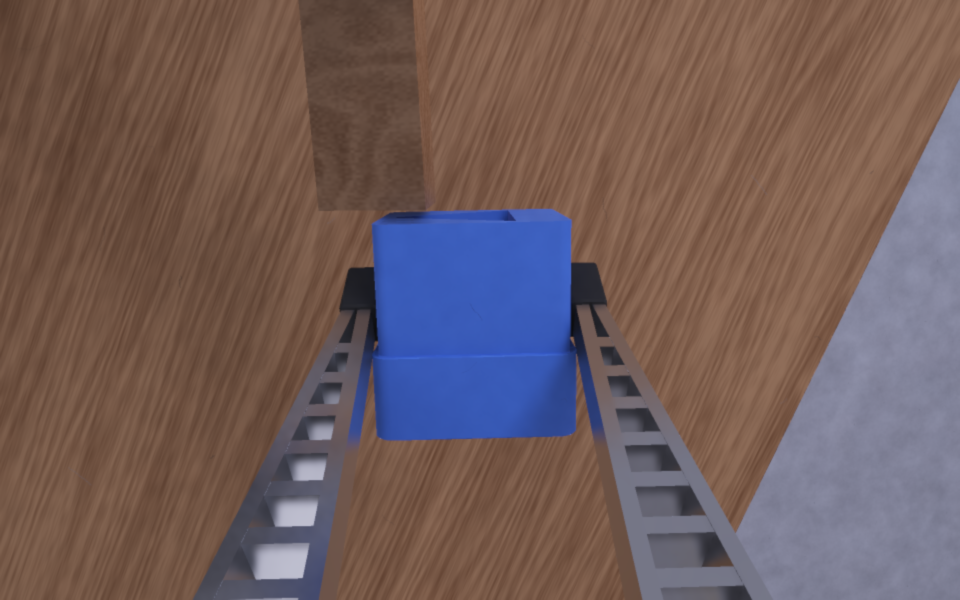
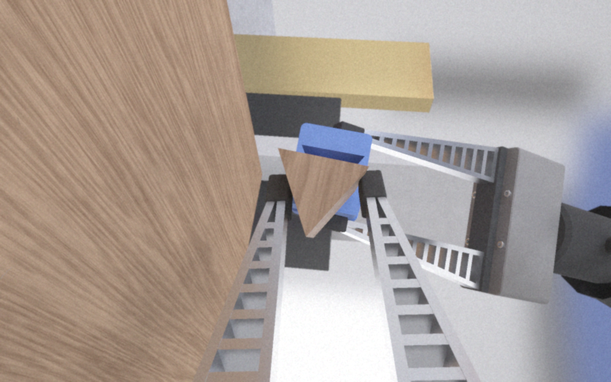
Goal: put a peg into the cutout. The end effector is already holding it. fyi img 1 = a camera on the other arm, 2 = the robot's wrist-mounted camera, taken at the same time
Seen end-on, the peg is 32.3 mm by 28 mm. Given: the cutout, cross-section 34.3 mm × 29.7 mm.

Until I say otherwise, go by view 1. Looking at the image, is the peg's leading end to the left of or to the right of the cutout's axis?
left

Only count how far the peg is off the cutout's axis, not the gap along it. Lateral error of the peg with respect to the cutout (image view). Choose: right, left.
Left

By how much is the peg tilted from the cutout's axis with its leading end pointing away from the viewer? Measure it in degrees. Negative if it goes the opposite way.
-0.1

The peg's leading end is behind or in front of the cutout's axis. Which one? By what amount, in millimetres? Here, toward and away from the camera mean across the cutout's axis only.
behind, 2.2 mm

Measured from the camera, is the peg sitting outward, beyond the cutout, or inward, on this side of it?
Outward

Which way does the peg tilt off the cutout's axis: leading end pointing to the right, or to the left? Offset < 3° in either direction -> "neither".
neither

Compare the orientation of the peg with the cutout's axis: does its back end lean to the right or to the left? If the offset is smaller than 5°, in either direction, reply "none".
none

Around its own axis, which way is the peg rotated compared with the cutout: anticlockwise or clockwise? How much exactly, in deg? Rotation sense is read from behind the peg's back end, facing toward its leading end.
clockwise, 1.1°
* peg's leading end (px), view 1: (393, 207)
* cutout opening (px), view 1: (471, 215)
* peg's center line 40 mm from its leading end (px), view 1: (381, 35)
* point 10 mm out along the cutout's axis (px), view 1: (470, 174)
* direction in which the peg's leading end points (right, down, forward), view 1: [0.05, 0.98, 0.20]
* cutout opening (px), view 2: (329, 168)
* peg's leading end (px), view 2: (320, 202)
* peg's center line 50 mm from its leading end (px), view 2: (318, 191)
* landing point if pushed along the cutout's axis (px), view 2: (320, 203)
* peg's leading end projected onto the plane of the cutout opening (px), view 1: (394, 217)
